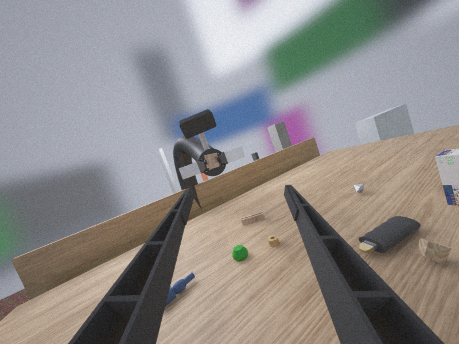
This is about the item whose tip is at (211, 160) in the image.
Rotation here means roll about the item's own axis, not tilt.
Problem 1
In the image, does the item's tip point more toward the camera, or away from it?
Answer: toward
